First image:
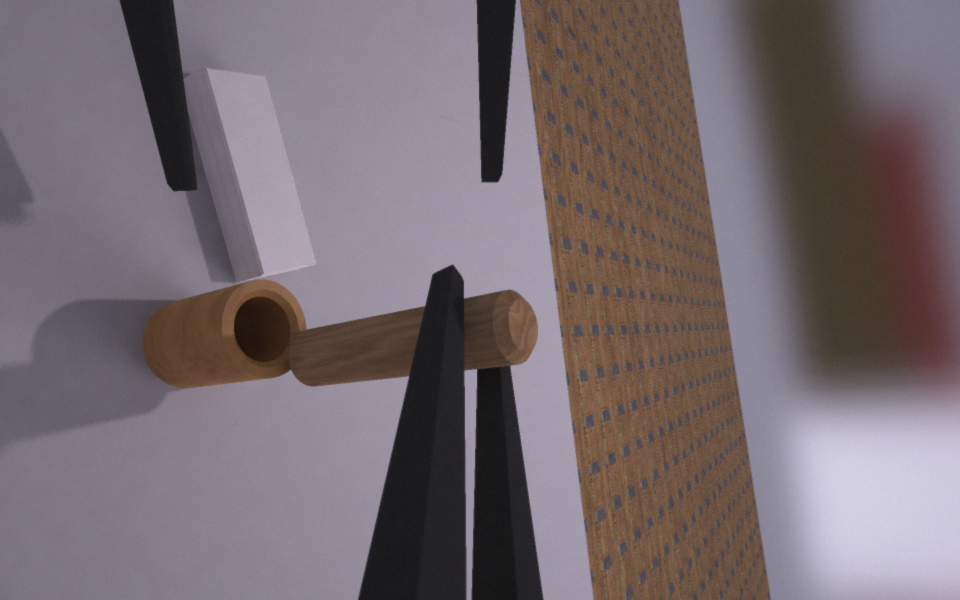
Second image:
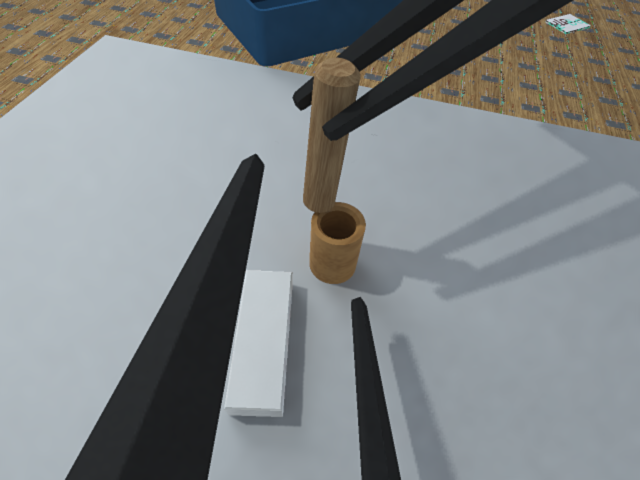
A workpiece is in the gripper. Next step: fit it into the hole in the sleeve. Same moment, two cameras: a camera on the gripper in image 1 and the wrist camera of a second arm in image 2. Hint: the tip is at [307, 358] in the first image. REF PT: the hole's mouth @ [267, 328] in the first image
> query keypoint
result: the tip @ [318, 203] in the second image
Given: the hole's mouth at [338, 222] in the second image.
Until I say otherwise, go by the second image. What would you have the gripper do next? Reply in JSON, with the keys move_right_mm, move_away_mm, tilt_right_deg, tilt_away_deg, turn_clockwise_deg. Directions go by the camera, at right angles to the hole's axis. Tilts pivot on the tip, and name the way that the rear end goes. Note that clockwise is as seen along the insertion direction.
{"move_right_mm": 9.3, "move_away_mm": -9.2, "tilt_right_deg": -3, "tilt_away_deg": 1, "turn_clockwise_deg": 0}
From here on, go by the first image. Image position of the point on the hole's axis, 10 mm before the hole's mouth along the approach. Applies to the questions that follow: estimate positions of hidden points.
[296, 322]
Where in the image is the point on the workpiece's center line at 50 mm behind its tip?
[471, 333]
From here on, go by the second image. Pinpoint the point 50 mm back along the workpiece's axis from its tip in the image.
[333, 102]
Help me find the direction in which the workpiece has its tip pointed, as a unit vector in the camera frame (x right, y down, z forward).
[-0.10, 0.56, 0.82]
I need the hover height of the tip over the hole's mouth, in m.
0.0004 m
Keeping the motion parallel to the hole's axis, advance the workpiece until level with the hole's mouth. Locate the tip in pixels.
[318, 203]
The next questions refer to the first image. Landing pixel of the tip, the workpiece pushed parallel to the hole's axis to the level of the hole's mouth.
[306, 358]
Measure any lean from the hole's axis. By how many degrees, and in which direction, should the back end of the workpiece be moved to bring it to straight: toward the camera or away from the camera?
3°, away from the camera
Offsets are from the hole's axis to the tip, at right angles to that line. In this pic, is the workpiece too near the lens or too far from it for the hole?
Too far
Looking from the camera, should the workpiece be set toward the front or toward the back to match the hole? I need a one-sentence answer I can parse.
It should be set toward the front.
